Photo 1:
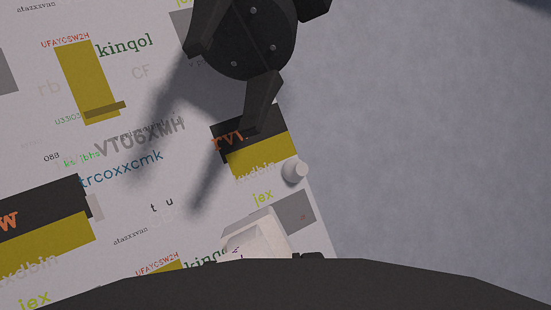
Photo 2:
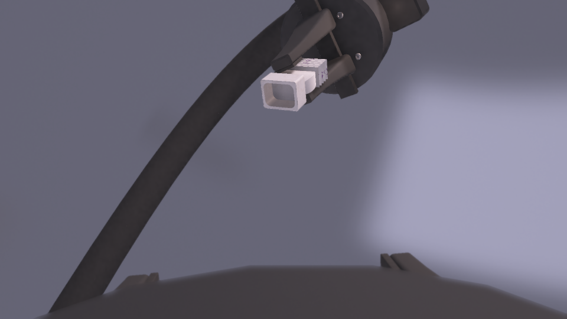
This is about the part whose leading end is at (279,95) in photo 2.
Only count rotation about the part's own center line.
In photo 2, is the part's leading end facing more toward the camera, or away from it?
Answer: toward

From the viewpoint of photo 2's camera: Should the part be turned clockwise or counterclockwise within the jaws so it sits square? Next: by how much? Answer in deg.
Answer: counterclockwise, 23.1 degrees

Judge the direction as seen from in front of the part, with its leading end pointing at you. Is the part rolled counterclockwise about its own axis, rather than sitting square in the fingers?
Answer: no

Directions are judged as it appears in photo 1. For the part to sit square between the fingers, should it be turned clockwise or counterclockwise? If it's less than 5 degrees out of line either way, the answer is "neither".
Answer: clockwise

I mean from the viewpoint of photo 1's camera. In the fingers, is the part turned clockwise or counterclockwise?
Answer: counterclockwise
